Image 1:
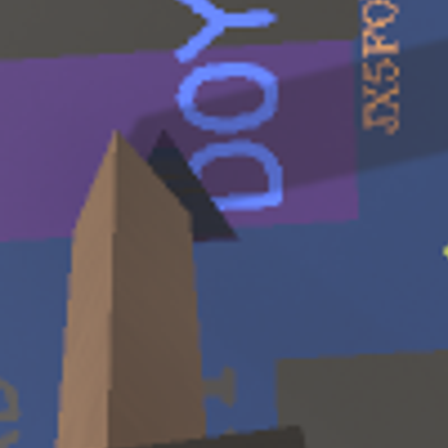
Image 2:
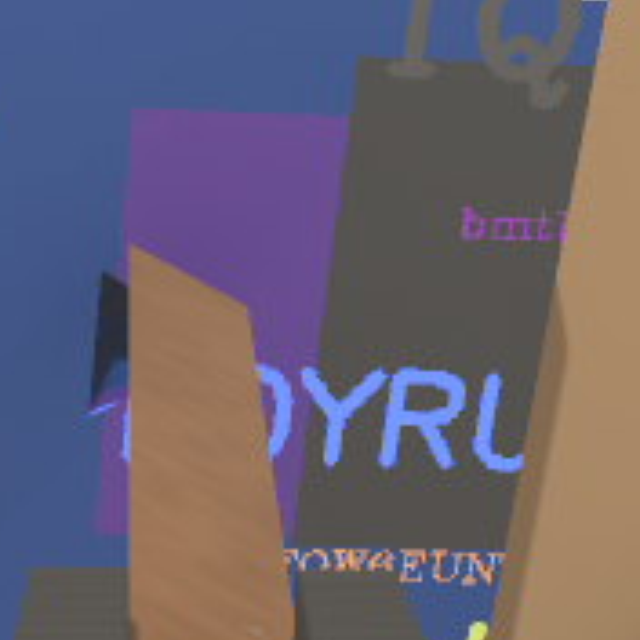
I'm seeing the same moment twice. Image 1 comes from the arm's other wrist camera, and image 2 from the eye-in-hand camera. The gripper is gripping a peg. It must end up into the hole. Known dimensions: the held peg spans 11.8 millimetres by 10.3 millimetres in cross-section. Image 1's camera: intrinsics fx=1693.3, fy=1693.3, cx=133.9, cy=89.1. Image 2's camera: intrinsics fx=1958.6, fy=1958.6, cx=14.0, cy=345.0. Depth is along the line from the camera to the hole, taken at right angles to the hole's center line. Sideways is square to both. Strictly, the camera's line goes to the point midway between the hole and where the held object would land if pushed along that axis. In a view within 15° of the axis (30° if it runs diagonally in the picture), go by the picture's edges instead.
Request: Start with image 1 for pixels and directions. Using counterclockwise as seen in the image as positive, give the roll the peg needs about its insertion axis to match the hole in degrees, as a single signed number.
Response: -5.2
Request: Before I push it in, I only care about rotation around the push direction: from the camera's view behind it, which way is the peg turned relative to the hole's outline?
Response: Counterclockwise
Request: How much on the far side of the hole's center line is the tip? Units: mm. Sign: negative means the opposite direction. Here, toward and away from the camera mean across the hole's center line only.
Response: -1.8
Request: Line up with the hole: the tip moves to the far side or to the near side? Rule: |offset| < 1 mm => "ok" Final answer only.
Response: far side
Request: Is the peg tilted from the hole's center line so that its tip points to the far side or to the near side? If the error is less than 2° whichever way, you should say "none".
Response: near side
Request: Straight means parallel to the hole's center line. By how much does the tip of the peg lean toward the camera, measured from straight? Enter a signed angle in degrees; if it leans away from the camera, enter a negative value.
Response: 7.6°
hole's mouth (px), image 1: (168, 206)
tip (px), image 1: (126, 191)
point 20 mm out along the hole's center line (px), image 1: (172, 268)
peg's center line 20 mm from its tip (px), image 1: (125, 280)
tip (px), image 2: (168, 306)
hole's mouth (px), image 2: (140, 346)
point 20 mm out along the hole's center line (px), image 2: (175, 447)
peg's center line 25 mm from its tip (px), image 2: (174, 429)
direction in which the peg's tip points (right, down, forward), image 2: [0.05, -0.39, 0.92]
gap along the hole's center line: 0.7 mm
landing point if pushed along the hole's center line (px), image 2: (167, 303)
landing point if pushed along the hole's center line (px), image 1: (126, 189)
